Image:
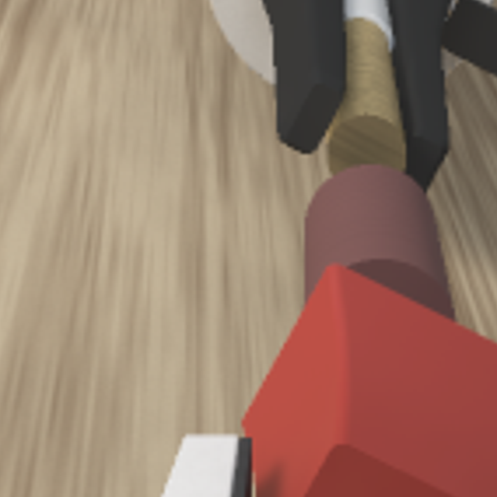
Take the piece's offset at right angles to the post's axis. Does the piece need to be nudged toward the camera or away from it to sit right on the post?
Toward it

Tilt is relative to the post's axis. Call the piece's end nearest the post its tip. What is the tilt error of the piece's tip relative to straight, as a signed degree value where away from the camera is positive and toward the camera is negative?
-6°
